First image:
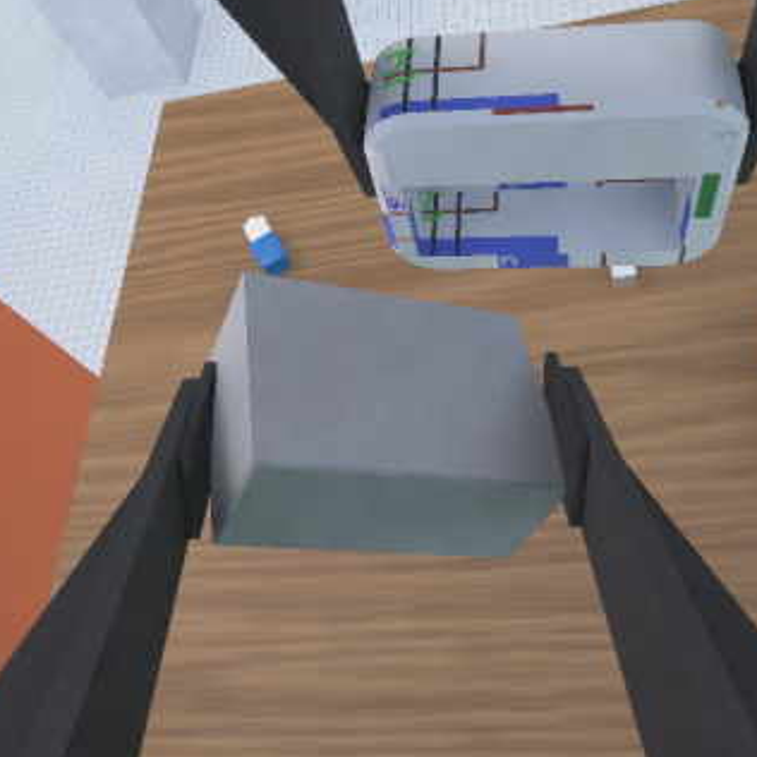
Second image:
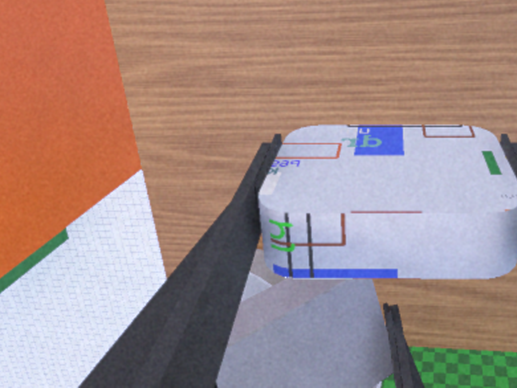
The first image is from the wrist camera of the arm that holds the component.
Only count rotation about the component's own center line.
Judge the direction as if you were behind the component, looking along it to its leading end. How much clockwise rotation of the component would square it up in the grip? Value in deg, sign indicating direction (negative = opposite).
-22
